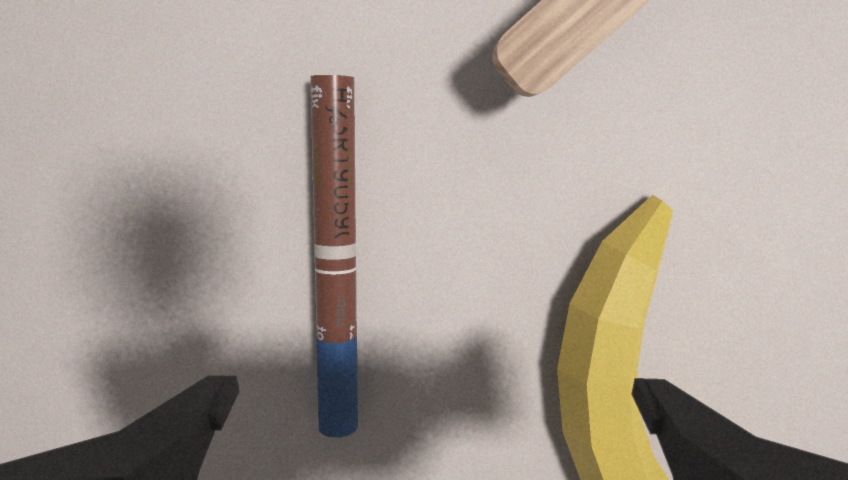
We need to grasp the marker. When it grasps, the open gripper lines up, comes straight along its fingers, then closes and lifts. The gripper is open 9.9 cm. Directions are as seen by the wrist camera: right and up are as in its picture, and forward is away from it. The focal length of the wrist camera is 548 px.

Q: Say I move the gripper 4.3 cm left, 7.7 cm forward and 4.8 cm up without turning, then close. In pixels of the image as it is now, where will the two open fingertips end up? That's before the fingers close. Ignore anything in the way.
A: (196, 210) and (448, 211)

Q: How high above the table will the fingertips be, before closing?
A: 0.4 cm

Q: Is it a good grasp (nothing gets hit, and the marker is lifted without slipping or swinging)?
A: Yes

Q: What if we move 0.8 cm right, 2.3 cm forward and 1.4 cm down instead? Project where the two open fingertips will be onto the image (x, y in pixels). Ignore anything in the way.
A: (291, 411) and (628, 413)

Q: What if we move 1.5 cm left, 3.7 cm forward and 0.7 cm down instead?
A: (229, 373) and (539, 375)

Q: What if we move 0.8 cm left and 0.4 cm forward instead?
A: (213, 378) and (596, 381)

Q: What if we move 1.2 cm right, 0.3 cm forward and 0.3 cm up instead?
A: (290, 369) and (676, 371)

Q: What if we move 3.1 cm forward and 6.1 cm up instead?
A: (272, 159) and (593, 159)

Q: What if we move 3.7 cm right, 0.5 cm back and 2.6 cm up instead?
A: (384, 281) and (793, 283)
